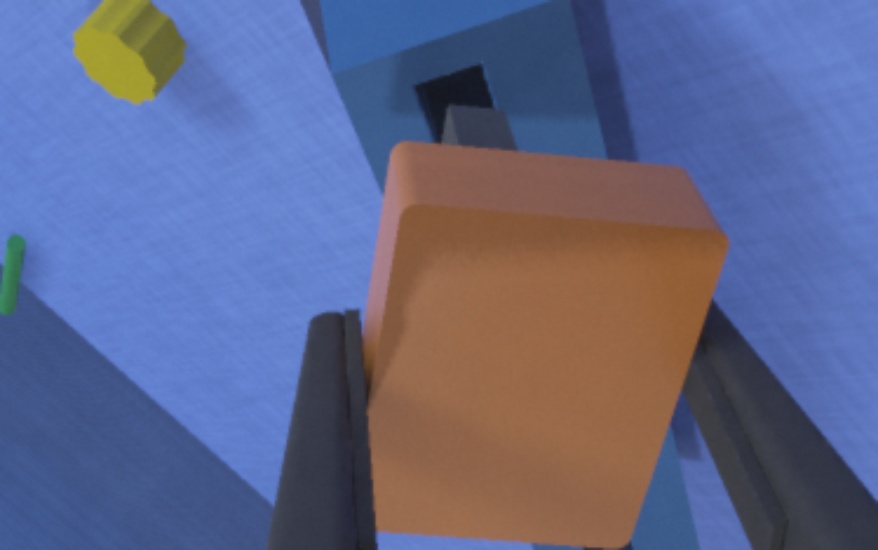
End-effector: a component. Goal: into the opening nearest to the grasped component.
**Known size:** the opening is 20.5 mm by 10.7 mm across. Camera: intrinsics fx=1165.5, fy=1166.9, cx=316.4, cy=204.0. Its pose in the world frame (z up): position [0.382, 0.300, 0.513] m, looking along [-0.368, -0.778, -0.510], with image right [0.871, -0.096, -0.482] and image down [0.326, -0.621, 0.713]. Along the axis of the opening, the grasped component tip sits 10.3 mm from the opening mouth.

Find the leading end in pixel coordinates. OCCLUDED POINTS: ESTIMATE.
(464, 158)
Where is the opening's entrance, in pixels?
(464, 125)
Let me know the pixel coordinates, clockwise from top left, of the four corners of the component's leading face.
(448, 104), (501, 109), (480, 210), (430, 205)
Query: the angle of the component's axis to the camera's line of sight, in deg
29
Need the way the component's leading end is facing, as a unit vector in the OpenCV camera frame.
[-0.01, -0.50, 0.87]
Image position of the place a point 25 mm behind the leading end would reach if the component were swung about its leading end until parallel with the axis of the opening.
(497, 277)
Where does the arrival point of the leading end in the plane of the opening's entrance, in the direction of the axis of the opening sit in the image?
(453, 117)
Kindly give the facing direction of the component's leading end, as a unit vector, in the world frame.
[-0.49, -0.36, -0.79]
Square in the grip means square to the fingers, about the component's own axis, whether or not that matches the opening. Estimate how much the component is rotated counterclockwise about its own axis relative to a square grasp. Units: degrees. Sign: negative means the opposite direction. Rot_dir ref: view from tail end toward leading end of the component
-9
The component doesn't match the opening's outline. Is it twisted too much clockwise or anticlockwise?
clockwise
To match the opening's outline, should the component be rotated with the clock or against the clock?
against
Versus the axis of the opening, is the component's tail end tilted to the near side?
Yes
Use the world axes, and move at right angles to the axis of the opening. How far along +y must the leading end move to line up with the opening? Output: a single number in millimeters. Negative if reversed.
-2.0
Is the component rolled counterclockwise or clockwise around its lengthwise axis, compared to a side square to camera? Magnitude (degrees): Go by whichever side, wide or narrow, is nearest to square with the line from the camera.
23° clockwise
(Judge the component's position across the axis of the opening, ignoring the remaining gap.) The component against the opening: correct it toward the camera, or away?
away
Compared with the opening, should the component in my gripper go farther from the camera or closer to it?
It should go farther from the camera.
